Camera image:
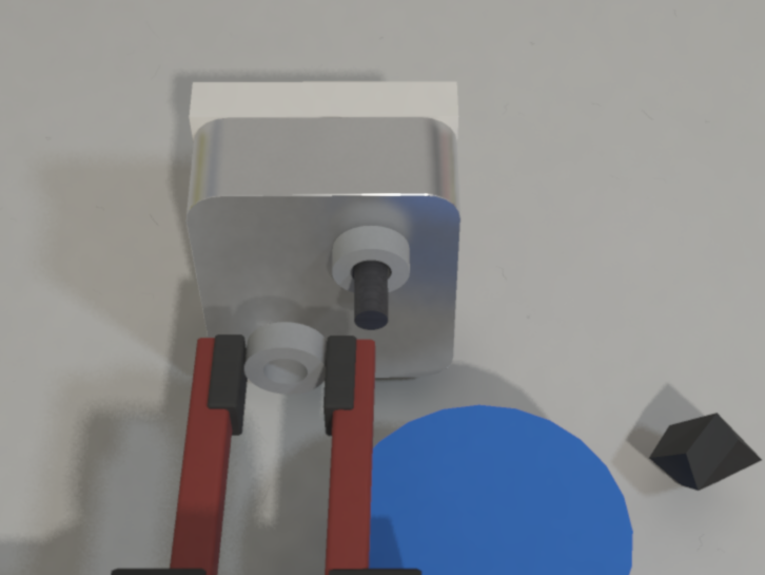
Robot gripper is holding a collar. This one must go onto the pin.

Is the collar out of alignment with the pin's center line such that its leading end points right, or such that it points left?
Right
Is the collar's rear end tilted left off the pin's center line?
Yes
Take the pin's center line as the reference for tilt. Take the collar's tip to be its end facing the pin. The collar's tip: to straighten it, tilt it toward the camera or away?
Toward, by 2°.
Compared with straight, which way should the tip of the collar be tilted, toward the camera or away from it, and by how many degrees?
Toward the camera, 2°
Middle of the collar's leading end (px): [288, 345]
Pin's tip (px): [371, 320]
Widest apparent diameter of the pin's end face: 34 px
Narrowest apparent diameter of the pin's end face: 19 px
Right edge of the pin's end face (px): [388, 320]
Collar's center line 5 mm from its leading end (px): [286, 363]
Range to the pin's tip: 33.7 cm
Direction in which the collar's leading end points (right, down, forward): [-0.02, -0.77, 0.64]
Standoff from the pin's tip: 7.0 mm
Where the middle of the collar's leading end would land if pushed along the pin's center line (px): [289, 320]
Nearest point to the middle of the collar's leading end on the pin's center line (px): [371, 345]
